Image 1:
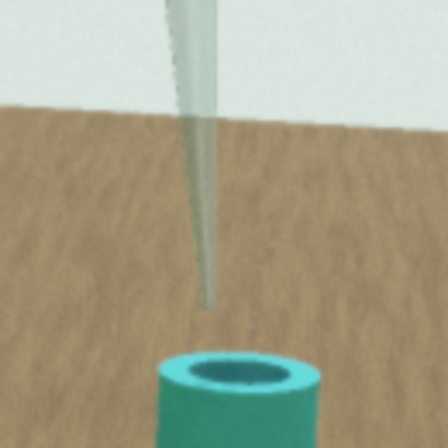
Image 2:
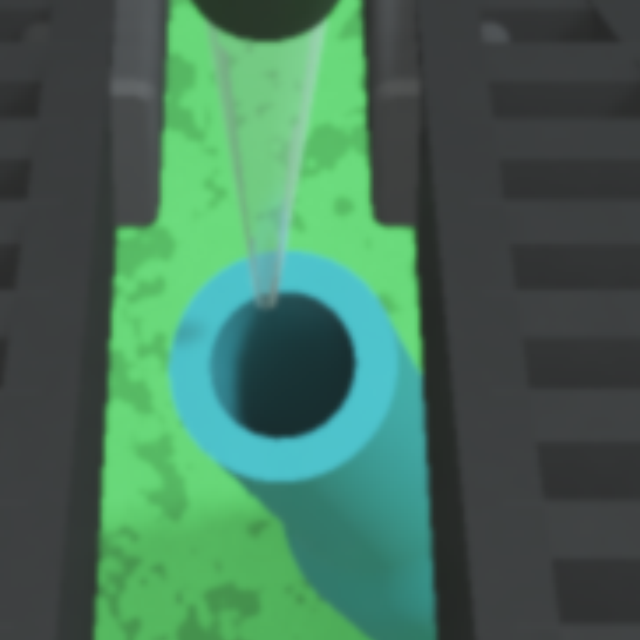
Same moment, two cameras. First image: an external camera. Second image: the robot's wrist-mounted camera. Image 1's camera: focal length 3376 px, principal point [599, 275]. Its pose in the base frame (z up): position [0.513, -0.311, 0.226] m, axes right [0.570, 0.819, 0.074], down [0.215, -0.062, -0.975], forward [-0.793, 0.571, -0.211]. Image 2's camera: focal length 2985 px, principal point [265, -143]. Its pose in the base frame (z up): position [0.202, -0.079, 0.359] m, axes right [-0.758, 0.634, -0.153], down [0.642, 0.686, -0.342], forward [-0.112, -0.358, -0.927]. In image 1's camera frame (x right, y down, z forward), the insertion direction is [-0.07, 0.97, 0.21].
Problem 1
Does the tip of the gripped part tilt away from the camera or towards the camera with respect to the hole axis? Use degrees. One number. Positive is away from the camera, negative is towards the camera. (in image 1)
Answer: -10.2
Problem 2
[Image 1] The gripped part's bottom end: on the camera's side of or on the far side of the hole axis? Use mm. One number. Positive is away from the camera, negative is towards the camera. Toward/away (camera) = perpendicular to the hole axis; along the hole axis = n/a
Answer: 0
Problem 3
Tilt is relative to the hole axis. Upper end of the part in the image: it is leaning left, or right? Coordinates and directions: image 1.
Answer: left
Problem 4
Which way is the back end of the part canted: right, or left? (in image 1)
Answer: It's canted left.
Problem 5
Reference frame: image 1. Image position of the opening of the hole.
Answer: [239, 372]
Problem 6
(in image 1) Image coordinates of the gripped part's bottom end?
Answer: [209, 307]
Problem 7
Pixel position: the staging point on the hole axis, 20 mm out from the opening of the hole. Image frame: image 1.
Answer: [249, 192]
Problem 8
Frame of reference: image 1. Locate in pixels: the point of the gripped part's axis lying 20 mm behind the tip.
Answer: [198, 123]
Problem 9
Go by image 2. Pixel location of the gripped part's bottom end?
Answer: [265, 298]
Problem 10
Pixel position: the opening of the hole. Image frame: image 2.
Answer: [282, 364]
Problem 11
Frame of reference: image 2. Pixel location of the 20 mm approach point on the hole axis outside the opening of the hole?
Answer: [240, 311]
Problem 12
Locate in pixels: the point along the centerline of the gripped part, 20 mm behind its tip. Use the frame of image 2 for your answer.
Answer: [265, 196]
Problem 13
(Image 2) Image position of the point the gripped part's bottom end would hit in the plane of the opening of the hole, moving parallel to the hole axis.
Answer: [279, 317]
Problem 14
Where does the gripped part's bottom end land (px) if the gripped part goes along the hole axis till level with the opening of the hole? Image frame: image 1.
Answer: [206, 369]
